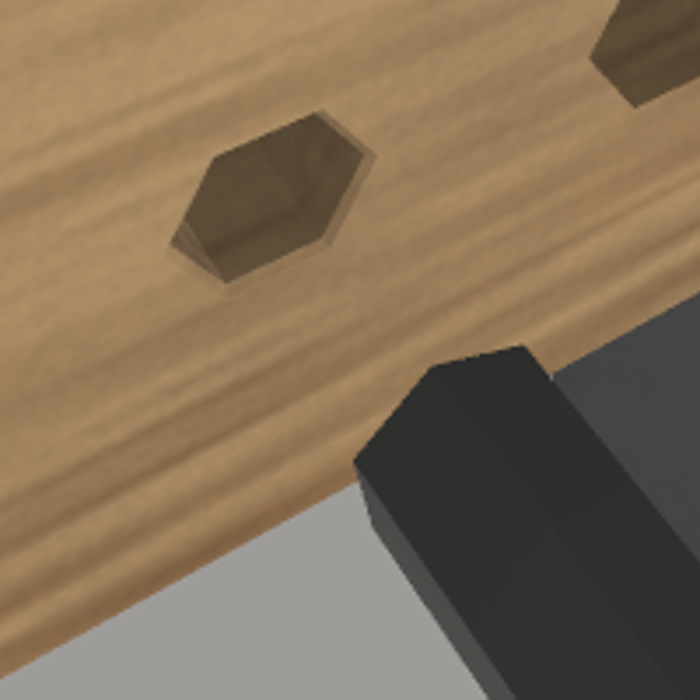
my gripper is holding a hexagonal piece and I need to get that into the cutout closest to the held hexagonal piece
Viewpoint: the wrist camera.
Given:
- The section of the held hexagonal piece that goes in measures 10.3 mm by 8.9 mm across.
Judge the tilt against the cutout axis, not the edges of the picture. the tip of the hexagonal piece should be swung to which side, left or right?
right
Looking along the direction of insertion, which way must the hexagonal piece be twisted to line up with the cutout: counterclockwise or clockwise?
counterclockwise
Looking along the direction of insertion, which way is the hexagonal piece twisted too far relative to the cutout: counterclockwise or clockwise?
clockwise
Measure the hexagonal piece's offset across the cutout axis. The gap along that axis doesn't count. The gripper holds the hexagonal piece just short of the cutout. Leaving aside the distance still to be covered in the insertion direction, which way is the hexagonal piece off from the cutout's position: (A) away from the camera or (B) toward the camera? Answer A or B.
B
